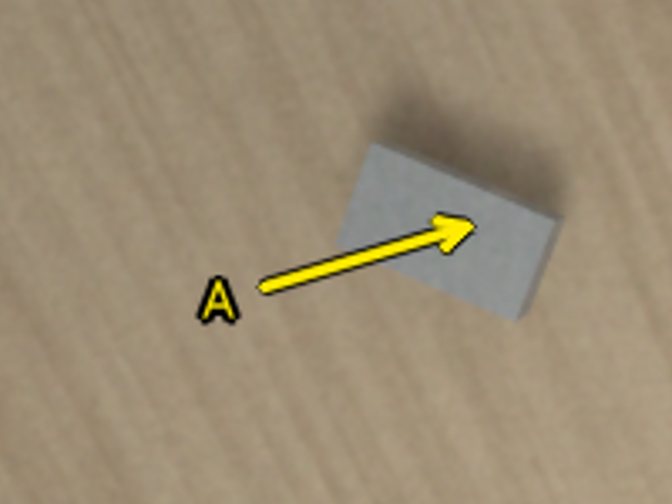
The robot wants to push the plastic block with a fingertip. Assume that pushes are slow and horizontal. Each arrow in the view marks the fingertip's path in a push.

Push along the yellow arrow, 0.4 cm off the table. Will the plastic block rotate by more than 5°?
Yes.
